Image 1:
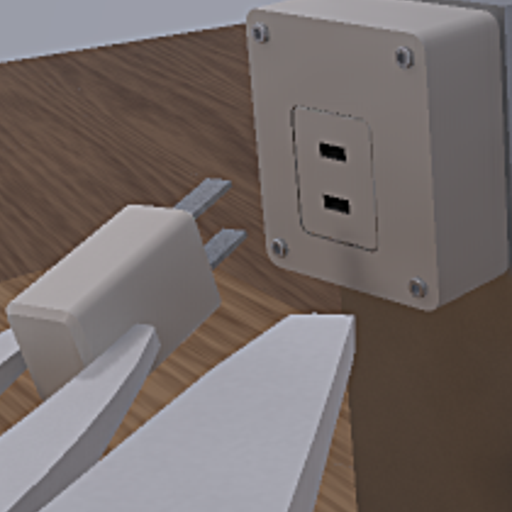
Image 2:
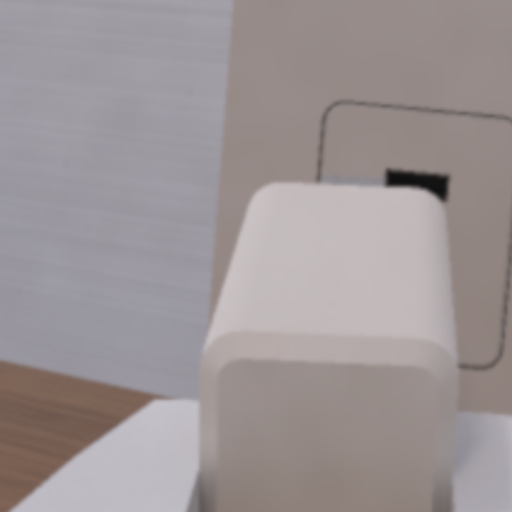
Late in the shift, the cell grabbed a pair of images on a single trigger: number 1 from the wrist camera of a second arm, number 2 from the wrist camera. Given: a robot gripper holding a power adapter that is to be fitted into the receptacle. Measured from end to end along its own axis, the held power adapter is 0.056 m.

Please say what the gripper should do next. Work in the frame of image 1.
Tilt the power adapter's rear end 16.5 degrees up in the image and 4.9 degrees away from the camera, pivoting on its leading end. Move the power adapter 2.5 mm down in the image. Then guide it straight in.
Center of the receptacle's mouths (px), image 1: [334, 178]
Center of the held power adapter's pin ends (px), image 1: [228, 206]
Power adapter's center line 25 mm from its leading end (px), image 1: [157, 271]
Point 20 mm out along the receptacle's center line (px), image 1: [270, 203]
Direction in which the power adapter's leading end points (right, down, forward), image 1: [0.41, -0.49, 0.76]
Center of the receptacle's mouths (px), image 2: [411, 235]
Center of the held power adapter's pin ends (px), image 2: [351, 239]
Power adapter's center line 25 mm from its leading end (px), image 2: [341, 330]
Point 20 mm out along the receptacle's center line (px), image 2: [381, 251]
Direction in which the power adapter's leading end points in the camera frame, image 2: [0.00, -0.33, 0.95]
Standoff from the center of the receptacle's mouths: 30.4 mm
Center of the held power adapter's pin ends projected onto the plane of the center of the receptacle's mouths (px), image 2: [401, 218]
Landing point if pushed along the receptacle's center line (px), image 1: [329, 168]
